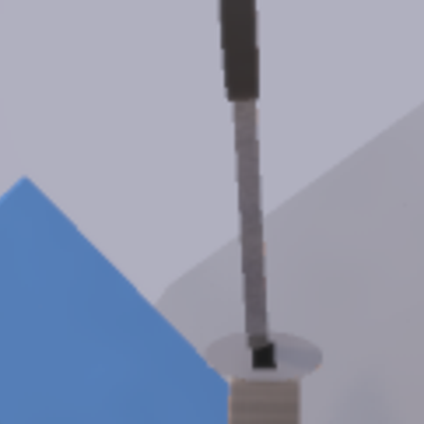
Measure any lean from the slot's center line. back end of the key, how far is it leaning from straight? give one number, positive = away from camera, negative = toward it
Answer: -5°
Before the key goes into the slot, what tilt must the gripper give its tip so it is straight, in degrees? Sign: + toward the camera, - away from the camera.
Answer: +5°
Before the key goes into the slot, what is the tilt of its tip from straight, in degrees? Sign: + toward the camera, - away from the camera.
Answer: -5°
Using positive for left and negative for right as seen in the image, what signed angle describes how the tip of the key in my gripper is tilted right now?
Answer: -4°
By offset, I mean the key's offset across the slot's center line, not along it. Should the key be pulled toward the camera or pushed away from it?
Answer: pulled
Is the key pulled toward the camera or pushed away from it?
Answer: pushed
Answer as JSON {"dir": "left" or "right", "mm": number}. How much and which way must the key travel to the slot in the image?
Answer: {"dir": "right", "mm": 0.6}
